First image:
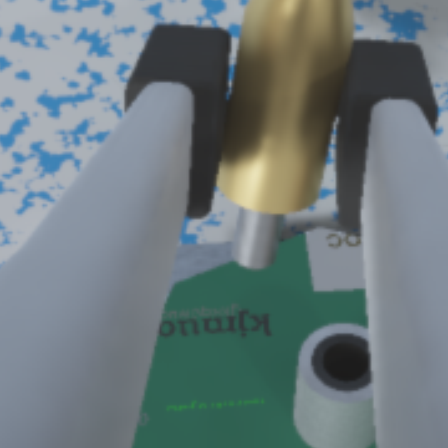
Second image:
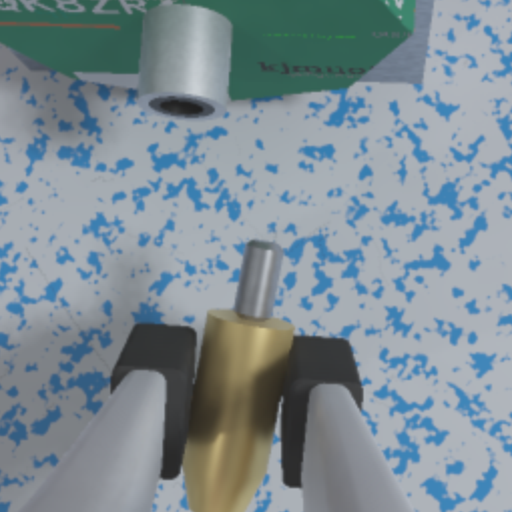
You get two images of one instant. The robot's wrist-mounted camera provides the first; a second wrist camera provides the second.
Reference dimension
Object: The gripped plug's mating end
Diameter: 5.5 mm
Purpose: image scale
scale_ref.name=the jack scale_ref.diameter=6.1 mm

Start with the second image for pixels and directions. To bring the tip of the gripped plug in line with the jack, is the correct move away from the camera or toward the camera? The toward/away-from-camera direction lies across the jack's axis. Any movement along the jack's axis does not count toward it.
Toward

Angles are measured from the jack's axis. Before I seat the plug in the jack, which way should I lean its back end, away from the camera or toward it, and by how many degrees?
Toward the camera, by 14 degrees.

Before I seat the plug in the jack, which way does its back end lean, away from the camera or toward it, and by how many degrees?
Away from the camera, by 14 degrees.

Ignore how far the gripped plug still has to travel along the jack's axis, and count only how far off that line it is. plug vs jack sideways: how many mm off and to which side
13 mm, right

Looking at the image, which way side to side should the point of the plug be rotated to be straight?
Left
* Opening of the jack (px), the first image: [345, 361]
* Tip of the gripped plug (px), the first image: [252, 260]
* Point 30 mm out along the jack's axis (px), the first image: [366, 202]
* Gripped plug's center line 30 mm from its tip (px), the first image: [296, 39]
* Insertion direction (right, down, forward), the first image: [-0.09, 0.79, 0.61]
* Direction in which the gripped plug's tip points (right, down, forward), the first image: [-0.20, 0.90, 0.39]
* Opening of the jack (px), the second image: [181, 107]
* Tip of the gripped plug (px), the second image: [265, 241]
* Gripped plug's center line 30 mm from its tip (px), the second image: [227, 447]
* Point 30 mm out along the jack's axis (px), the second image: [166, 323]
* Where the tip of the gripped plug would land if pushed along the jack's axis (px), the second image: [273, 117]
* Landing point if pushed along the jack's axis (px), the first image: [248, 349]

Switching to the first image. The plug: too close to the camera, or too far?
Too far

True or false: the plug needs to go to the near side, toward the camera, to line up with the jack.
True
